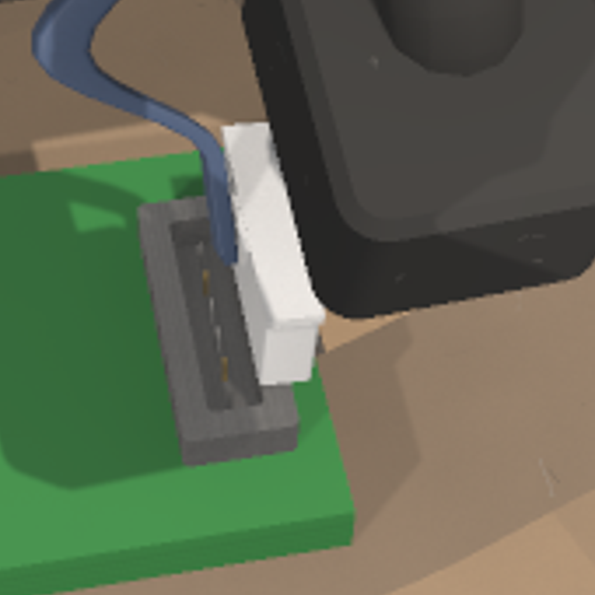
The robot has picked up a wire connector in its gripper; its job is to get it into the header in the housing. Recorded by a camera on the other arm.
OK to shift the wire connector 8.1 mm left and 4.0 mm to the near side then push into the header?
No. Tilt the wire connector's back end 3° left, pivoting on its bottom. Then make that move, and slide it straight in.
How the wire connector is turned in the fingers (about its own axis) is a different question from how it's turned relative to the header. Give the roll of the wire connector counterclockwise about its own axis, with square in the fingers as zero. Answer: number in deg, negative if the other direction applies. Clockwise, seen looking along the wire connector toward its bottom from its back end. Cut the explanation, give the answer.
-4
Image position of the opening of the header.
(214, 309)
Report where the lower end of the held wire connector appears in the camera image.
(263, 288)
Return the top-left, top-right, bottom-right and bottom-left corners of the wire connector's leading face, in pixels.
(219, 202), (267, 197), (311, 381), (259, 387)
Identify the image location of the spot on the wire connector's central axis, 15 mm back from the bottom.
(269, 231)
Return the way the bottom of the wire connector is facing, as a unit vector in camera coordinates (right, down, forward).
[-0.07, 0.62, 0.78]
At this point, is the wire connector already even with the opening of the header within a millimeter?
yes
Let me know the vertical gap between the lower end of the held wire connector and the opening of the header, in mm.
0.8 mm
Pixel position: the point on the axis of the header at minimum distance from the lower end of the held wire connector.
(214, 306)
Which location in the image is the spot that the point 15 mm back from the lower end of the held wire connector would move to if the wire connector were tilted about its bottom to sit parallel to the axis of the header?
(265, 231)
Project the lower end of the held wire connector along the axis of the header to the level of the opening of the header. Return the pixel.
(263, 291)
